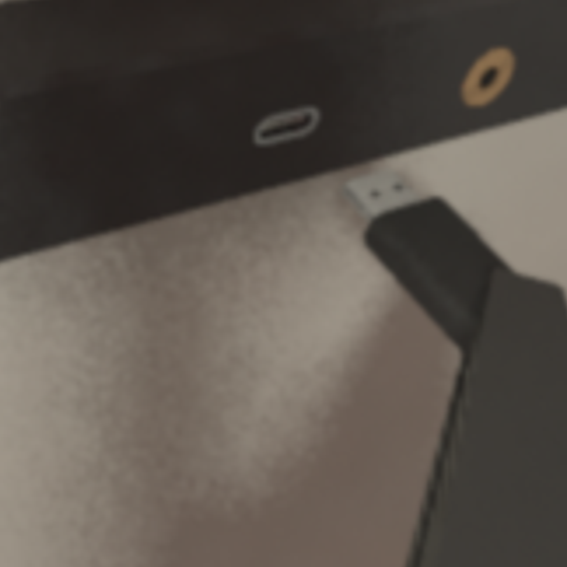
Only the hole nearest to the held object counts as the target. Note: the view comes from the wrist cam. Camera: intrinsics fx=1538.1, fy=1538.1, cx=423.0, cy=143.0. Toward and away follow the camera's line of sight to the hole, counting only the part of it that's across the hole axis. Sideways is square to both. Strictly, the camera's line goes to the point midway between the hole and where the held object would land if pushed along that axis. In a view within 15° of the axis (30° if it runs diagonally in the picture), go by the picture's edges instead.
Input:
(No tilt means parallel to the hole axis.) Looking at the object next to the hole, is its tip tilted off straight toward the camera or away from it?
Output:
Its tip is tilted off toward the camera.
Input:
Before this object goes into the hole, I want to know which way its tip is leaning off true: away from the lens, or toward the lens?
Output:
Toward the lens
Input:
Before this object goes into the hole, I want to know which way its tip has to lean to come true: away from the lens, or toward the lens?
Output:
Away from the lens
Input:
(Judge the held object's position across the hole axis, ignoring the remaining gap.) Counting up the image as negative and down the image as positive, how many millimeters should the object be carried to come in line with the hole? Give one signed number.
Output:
+2 mm
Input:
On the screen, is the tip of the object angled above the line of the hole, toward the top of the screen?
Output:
Yes
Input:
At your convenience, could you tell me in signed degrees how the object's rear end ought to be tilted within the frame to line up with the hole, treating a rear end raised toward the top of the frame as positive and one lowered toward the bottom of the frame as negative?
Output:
+4°
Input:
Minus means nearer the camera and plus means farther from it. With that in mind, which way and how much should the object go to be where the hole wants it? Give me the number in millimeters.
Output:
-2 mm
